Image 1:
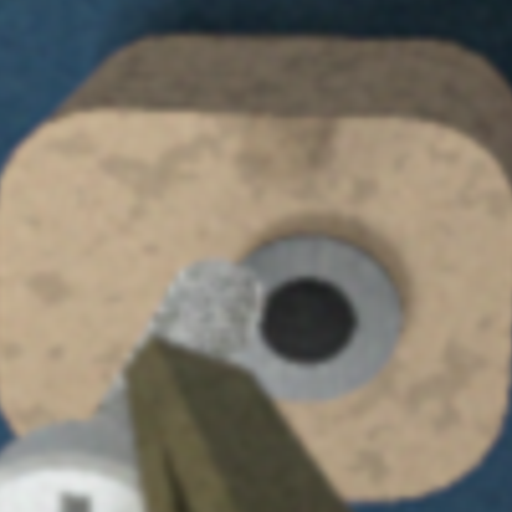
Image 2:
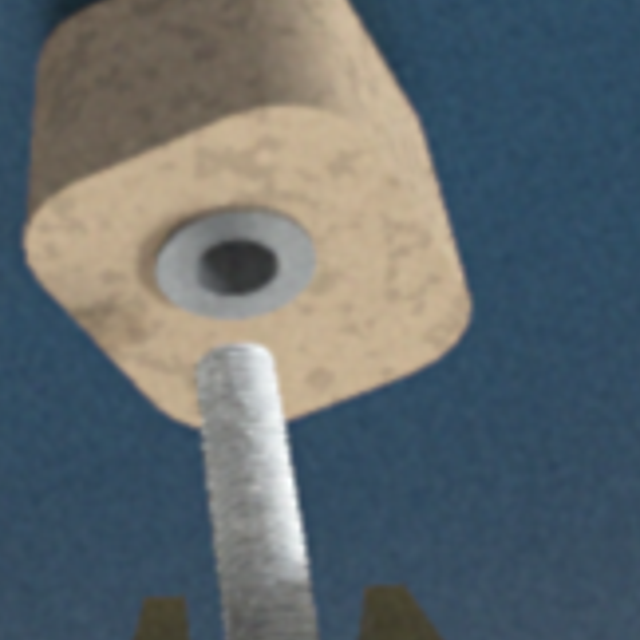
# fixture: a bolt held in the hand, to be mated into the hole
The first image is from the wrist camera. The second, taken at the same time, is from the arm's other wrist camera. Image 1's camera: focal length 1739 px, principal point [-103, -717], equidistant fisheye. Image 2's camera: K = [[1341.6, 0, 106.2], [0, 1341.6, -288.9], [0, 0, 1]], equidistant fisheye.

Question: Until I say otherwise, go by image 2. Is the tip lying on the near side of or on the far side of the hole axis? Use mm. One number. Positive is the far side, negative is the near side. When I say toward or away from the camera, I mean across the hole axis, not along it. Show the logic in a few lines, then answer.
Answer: Image 2: tip at [233, 365], hole at [236, 268]
Image 1: tip at [216, 299], hole at [307, 321]
Let g be the gap along the axis, d the offset away from image 2's camera, and s the offset to the right in image 2
s ≈ -1.2 mm
In image 2 it looks 9.9 mm out along the axis: 0.73 g + 0.68 d = 9.9
In image 1 it looks -7.7 mm across the axis (right is positive): -0.99 d - 0.15 s = -7.7
Solving: g = 6.1 mm, d = 8.0 mm
So: 8.0

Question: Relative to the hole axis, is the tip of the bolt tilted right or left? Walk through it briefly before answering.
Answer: Tip at [233, 365]
30 mm back along its center line: [269, 621]
If it were straight, that would be at [256, 622]
The difference has a component of 13.6 px right
At about 11.88 px/mm, that's 13.6 / 11.88 = 1.1 mm
Its rear end leans asin(1.1 / 30) = 2° that way, so its tip points left
So: left
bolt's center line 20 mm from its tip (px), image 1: [161, 405]
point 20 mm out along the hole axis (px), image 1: [271, 420]
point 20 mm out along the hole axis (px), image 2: [252, 426]
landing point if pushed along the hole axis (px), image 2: [229, 320]
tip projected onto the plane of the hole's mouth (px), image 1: [229, 273]
